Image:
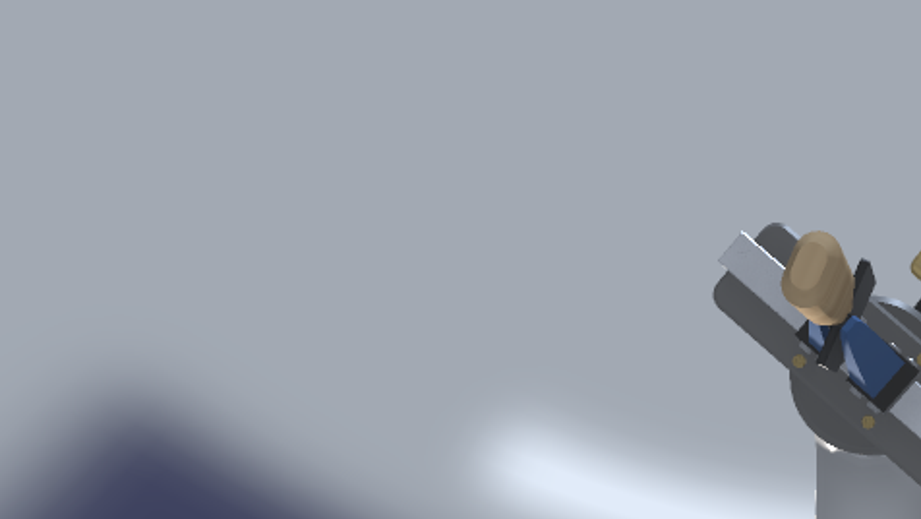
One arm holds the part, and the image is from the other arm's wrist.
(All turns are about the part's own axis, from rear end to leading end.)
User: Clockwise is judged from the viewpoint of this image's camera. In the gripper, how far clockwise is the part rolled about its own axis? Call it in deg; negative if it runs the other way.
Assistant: -17
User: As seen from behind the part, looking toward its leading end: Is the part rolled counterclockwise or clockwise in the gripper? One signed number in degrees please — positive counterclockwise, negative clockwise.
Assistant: -17
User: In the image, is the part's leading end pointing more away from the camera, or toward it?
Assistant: toward
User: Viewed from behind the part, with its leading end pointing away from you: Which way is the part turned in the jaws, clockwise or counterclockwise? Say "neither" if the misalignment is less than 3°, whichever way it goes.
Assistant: clockwise
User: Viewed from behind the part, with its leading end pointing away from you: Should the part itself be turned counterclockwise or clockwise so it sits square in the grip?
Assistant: counterclockwise
